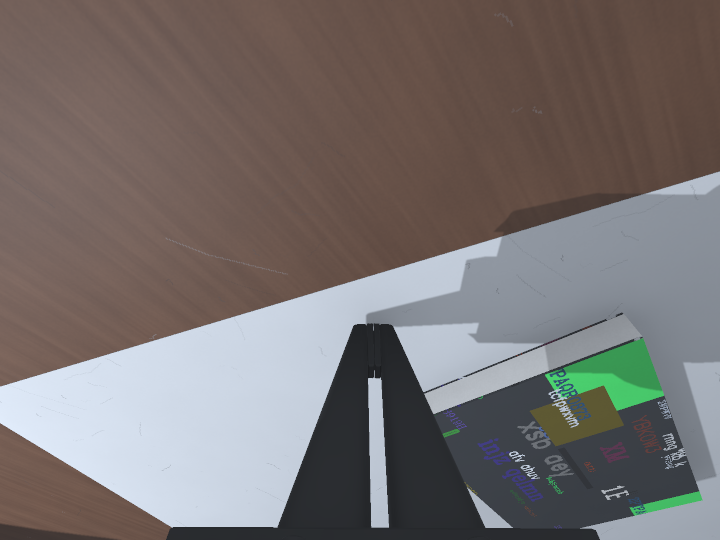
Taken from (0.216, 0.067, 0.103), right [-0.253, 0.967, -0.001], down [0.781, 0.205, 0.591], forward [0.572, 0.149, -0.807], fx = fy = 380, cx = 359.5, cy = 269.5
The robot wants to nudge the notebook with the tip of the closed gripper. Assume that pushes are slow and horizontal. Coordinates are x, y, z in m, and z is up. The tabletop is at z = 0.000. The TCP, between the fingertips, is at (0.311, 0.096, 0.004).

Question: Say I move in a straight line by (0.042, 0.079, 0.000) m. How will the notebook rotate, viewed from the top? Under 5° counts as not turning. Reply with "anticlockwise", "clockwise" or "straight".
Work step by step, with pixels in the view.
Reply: The push goes from (372, 329) to (512, 423).
In the view, it goes mostly right.
The center of mass is at (562, 455). Projected to the push's height, it's at (560, 450).
The push's line passes through the center of mass.
Pushing right, through the center of mass, slides it with almost no turn.
Answer: straight

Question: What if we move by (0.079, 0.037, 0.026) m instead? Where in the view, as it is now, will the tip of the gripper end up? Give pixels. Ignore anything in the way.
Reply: (405, 508)

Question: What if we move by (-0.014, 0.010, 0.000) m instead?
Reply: (411, 307)
